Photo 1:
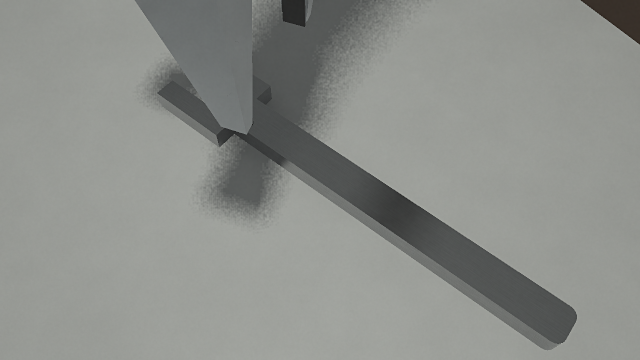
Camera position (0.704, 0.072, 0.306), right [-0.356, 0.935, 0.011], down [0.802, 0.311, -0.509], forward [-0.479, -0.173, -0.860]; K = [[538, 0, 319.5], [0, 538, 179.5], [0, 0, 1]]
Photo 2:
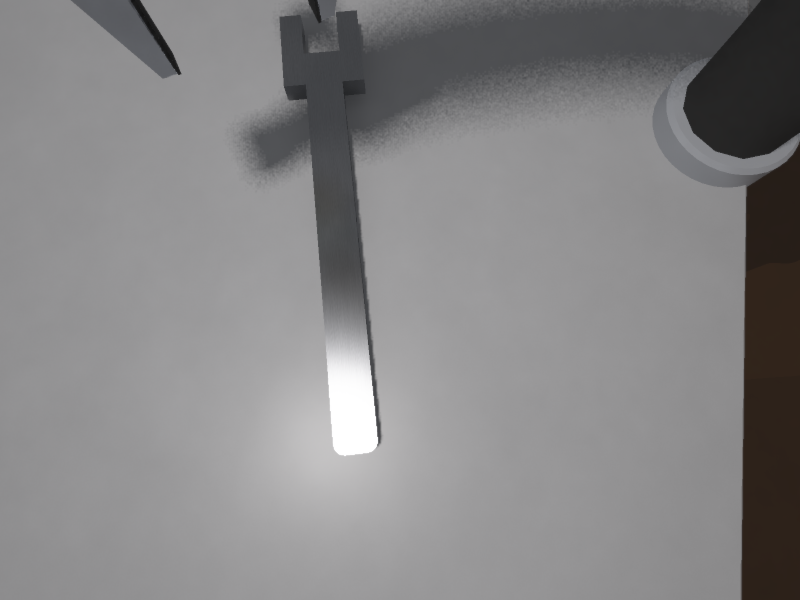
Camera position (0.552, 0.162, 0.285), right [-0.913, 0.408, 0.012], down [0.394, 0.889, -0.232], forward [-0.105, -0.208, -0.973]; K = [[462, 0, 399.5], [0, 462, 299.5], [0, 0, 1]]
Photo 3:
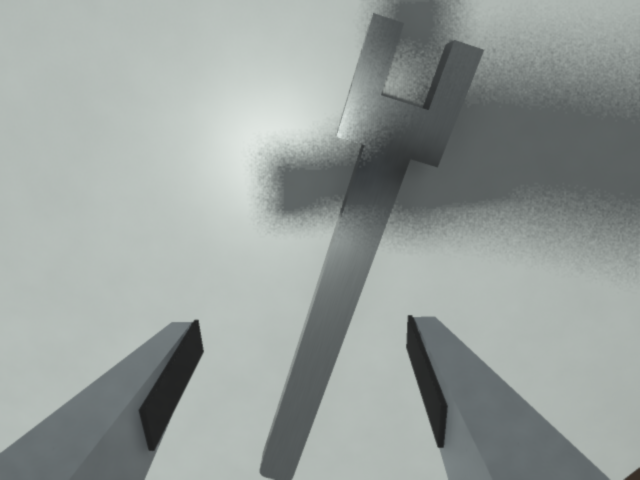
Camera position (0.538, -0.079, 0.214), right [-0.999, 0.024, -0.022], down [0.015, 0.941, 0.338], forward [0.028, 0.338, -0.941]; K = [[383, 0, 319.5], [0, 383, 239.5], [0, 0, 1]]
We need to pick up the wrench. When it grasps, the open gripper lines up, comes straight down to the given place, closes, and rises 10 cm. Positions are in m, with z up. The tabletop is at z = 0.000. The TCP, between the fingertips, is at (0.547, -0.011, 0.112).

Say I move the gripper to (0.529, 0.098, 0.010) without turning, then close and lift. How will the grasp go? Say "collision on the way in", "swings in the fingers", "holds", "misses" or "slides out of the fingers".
collision on the way in

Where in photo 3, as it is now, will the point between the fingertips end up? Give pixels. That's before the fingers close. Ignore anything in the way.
(346, 387)

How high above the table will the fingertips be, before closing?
0.010 m
